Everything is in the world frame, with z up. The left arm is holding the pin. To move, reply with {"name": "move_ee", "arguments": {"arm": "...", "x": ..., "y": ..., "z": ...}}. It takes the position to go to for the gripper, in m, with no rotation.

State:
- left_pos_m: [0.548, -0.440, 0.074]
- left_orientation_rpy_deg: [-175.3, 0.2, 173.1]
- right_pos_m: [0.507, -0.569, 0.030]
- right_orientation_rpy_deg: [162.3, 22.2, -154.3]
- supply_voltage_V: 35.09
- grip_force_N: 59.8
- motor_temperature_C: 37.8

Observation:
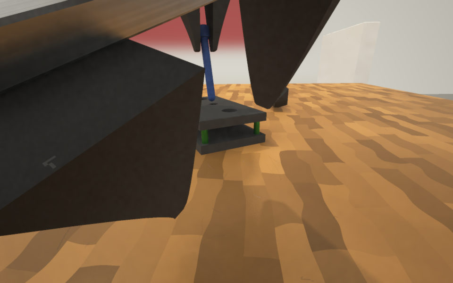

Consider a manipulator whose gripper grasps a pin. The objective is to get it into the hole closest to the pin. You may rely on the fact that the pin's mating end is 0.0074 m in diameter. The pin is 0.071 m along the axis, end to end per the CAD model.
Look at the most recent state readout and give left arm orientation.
[-175.3, 0.2, 173.1]
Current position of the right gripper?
[0.507, -0.569, 0.030]
